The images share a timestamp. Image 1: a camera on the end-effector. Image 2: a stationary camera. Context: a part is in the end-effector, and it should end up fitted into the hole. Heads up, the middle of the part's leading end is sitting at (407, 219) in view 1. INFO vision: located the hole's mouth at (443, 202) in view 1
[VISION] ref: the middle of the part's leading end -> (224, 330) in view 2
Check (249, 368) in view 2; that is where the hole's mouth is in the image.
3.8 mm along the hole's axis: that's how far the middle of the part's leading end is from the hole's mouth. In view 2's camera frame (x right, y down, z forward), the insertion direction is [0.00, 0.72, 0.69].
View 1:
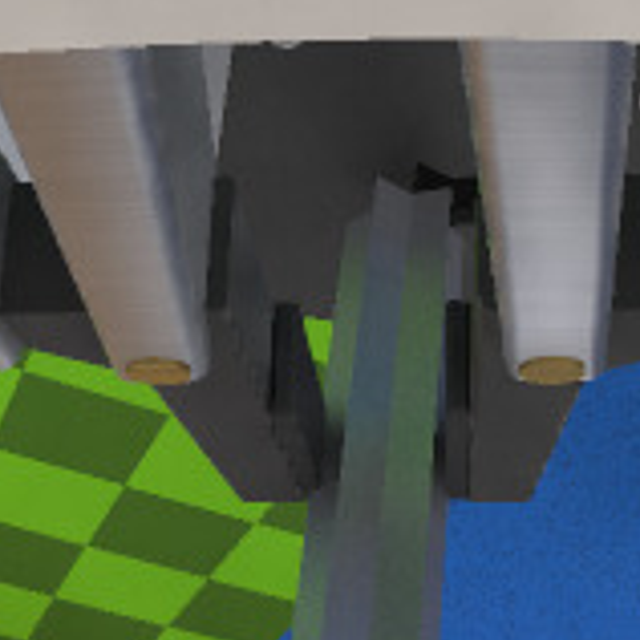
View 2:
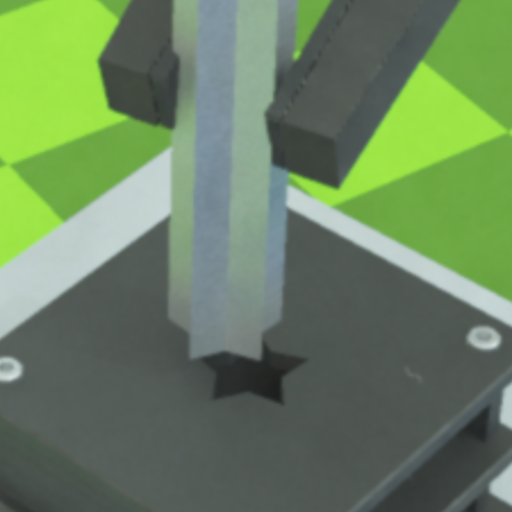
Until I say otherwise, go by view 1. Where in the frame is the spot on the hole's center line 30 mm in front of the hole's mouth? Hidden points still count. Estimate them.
(438, 407)

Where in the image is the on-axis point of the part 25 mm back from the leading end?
(391, 381)

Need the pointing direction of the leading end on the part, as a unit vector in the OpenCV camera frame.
[0.05, -0.80, 0.59]

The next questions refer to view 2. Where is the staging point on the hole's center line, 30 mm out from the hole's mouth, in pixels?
(258, 180)

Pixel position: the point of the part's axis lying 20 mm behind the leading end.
(229, 197)

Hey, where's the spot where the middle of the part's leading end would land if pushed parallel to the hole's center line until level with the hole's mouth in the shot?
(224, 352)

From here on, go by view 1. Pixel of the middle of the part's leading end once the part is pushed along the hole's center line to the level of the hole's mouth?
(408, 195)

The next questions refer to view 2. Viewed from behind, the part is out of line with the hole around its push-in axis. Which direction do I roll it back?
Clockwise

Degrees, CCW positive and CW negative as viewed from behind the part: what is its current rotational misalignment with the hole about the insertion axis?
4.2°

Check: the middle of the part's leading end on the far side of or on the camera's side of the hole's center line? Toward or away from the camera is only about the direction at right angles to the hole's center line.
Far side

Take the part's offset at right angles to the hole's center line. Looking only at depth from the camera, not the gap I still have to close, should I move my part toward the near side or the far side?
Toward the near side.

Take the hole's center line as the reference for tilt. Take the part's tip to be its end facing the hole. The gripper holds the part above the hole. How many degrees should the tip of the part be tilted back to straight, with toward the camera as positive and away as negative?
-4.4°

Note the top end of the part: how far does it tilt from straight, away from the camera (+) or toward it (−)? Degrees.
4.4°
